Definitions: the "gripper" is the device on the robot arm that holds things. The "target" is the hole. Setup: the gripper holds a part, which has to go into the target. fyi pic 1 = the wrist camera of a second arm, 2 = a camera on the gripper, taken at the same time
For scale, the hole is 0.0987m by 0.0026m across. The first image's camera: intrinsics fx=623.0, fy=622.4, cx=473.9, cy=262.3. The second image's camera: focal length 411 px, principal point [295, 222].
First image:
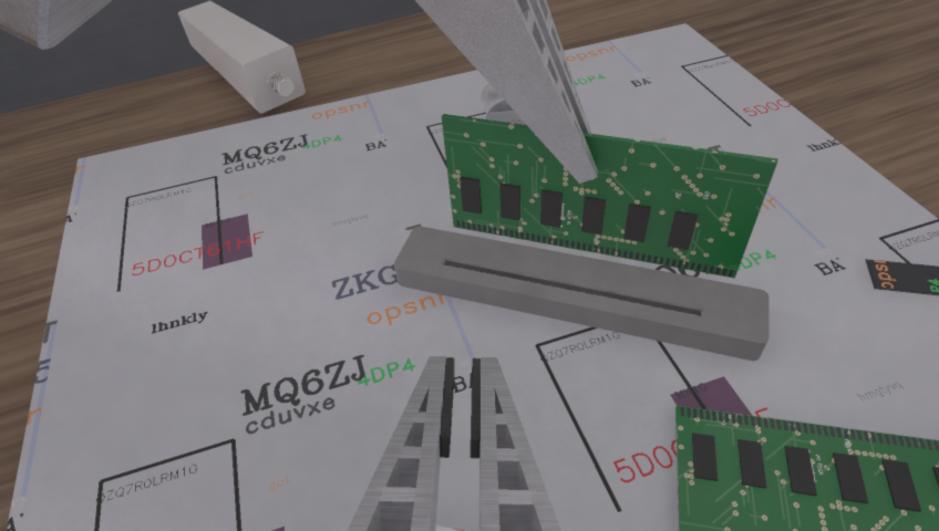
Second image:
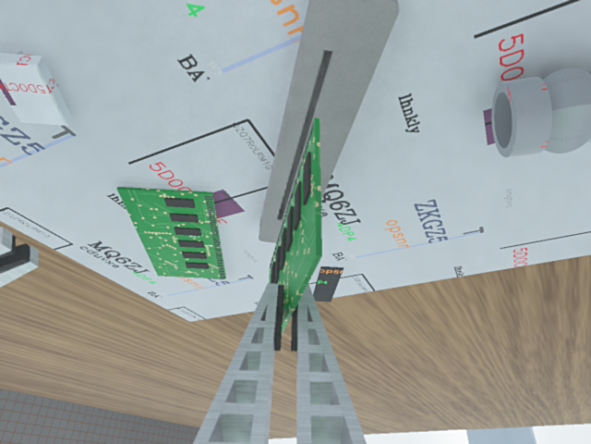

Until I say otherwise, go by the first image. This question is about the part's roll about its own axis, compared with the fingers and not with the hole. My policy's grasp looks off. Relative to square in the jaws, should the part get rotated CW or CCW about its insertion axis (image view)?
CCW

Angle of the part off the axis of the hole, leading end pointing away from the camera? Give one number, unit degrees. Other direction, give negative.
0.0

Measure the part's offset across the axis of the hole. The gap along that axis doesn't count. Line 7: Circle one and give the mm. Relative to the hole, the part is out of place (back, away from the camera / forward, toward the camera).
Forward, toward the camera, 3 mm

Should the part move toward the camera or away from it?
away
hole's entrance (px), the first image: [565, 285]
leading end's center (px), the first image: [586, 250]
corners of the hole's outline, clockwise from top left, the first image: [448, 259], [696, 308], [696, 314], [446, 264]
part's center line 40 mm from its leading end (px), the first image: [596, 157]
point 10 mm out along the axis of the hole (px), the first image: [567, 267]
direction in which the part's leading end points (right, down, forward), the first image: [0.06, 0.69, 0.72]
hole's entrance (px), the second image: [298, 156]
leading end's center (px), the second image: [288, 209]
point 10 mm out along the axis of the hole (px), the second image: [298, 174]
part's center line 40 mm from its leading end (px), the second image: [285, 304]
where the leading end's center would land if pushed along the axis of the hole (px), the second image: [290, 165]
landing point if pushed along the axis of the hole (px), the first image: [582, 293]
